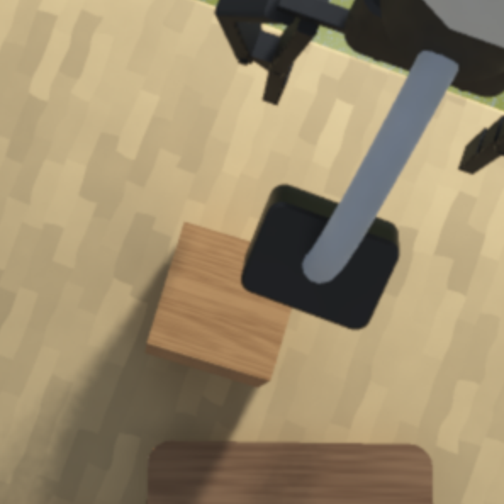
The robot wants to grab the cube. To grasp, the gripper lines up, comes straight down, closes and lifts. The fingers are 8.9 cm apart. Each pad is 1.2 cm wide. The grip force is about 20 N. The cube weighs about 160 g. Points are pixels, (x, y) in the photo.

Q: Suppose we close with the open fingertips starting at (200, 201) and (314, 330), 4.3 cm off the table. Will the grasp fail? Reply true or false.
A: true
